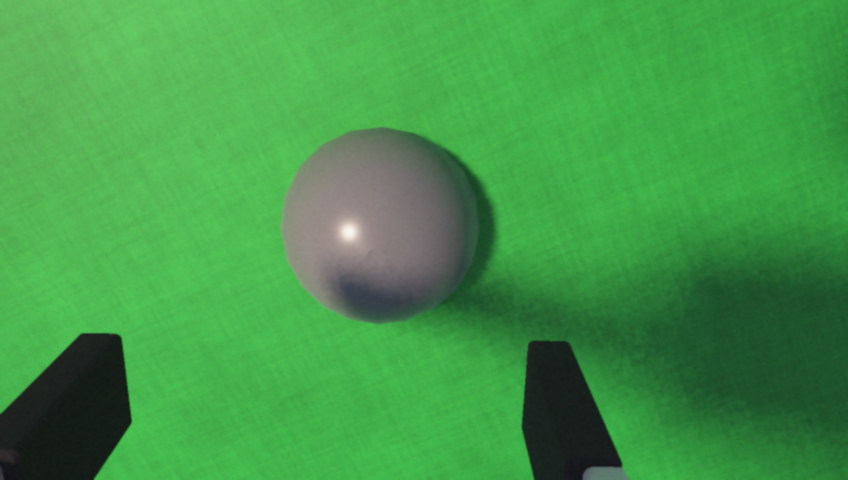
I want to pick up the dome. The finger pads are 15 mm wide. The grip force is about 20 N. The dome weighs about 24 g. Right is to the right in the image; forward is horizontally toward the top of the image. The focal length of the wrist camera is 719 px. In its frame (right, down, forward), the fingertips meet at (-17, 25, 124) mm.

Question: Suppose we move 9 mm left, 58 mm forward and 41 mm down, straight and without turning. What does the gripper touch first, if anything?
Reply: Nothing

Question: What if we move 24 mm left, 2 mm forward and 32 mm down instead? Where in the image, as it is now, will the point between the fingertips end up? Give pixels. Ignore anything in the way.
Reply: (232, 299)

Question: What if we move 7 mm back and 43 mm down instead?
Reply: (350, 316)

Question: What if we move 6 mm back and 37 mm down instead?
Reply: (348, 322)

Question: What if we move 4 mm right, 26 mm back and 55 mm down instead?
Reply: (372, 361)
